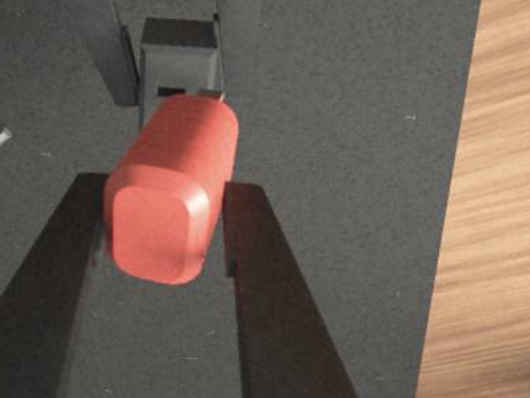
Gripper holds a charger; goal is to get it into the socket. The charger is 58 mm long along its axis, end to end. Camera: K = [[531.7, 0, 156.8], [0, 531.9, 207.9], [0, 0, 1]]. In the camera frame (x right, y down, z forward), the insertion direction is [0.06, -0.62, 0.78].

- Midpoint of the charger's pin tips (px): [209, 114]
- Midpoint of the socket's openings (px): [169, 113]
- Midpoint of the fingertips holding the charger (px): [169, 184]
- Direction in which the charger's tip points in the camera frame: [0.27, -0.53, 0.80]
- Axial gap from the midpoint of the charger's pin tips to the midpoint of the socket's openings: 3.8 mm
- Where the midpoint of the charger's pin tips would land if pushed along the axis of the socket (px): [209, 107]
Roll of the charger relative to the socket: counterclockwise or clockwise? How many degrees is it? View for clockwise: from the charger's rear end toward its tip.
0°
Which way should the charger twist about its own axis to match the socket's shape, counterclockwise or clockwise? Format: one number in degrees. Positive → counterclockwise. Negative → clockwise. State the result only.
0
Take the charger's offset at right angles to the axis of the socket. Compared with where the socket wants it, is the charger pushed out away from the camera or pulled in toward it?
Pulled in
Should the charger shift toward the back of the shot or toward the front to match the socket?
Toward the back
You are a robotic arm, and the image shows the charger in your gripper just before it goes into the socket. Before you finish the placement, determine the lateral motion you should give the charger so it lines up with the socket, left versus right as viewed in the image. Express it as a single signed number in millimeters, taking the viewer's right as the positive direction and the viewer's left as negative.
-11.0 mm
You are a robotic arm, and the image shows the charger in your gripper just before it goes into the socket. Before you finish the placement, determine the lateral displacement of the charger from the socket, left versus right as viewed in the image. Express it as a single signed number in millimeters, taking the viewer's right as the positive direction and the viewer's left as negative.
+11.0 mm
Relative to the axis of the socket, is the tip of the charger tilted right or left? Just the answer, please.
Right
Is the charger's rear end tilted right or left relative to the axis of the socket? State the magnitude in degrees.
12° left
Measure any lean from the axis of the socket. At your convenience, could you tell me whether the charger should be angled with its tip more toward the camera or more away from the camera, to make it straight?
Toward
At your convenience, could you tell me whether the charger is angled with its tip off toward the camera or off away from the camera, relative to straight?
Away
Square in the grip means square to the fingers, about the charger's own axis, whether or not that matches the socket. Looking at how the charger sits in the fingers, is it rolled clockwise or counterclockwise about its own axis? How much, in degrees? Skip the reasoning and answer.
0°
